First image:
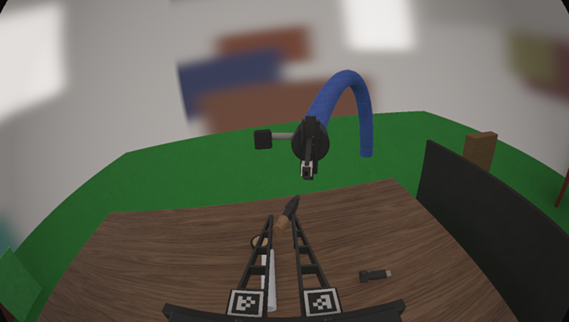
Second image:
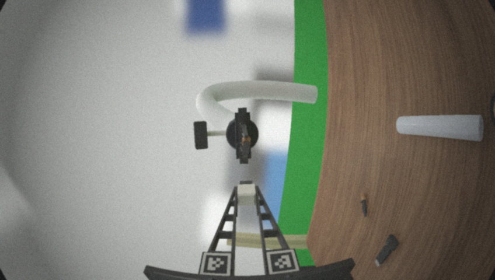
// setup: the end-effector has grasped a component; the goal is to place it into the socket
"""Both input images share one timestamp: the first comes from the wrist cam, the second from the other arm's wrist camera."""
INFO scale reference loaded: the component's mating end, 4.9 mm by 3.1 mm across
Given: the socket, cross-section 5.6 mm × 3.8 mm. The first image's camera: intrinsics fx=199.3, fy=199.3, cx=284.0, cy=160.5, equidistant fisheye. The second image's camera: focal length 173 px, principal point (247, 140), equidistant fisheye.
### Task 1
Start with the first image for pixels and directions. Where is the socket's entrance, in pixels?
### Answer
(306, 173)
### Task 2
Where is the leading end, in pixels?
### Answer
(298, 197)
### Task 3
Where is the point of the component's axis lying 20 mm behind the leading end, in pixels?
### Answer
(290, 209)
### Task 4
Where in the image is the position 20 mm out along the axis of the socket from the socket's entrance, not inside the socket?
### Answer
(305, 181)
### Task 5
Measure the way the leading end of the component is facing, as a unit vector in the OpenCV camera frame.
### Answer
[0.36, -0.38, 0.85]
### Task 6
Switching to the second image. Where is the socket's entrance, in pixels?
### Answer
(246, 185)
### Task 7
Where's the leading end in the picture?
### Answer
(245, 158)
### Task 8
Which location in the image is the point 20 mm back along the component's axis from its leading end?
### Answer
(245, 149)
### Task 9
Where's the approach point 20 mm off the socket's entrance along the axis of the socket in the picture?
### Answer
(245, 174)
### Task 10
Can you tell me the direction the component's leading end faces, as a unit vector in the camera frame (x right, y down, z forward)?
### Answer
[-0.03, 0.49, -0.87]
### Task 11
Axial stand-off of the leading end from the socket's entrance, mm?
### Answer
53.7 mm
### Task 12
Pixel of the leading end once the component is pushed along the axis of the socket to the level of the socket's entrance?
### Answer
(246, 181)
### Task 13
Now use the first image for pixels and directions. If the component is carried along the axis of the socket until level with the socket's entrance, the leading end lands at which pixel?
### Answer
(302, 173)
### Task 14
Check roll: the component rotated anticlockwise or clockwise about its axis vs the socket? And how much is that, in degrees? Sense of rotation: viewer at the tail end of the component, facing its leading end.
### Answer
Can't tell exactly from this view: probably between 5° clockwise and 47° anticlockwise. A closer look or another angle would help.
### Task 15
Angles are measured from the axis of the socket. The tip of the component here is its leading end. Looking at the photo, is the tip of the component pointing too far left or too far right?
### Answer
It's pointing too far right.
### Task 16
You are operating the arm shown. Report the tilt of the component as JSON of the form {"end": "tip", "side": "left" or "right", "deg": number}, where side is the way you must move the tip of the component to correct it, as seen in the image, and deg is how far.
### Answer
{"end": "tip", "side": "left", "deg": 12}
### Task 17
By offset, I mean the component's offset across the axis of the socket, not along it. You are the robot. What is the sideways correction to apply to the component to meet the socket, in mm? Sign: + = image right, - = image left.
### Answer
+4.1 mm
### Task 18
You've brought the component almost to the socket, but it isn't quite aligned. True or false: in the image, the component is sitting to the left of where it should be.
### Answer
True
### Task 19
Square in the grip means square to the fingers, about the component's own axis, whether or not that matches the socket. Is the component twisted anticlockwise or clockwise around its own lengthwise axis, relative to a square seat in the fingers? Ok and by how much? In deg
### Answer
Can't tell exactly from this view: somewhere between 42° clockwise and 11° anticlockwise. I'd look again from closer, or from another side.
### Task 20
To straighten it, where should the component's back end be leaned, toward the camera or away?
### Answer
It should be leaned toward the camera.
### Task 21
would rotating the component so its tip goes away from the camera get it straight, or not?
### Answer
yes
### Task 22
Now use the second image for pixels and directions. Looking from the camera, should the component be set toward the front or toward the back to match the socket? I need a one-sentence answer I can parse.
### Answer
It should be set toward the back.
